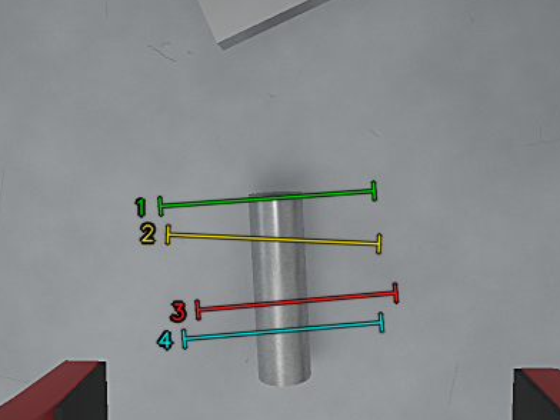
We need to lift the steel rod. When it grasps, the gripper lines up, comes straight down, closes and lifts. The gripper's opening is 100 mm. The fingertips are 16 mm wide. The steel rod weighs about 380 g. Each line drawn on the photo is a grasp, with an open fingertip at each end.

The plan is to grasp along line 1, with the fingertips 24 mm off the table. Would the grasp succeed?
No.
